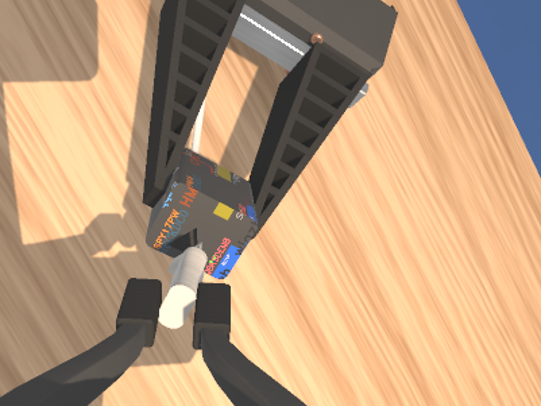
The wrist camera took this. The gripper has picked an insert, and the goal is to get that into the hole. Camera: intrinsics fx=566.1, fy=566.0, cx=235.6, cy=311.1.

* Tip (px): [193, 258]
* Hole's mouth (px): [187, 243]
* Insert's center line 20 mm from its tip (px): [183, 286]
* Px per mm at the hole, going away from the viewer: 2.6
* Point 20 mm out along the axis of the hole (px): [185, 272]
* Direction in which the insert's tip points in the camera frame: [0.08, -0.50, 0.86]
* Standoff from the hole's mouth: 10.3 mm
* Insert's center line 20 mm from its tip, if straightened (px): [191, 289]
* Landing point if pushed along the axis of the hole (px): [193, 243]
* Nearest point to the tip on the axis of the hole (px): [186, 258]
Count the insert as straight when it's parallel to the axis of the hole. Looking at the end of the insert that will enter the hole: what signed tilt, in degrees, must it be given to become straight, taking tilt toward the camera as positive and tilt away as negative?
2°
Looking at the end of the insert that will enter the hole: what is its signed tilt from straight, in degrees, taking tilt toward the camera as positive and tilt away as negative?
-2°
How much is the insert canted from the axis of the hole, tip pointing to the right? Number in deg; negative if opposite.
+7
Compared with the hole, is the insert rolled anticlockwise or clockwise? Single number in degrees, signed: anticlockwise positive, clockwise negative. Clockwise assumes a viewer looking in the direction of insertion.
+3
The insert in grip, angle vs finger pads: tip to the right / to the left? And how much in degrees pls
5 deg right
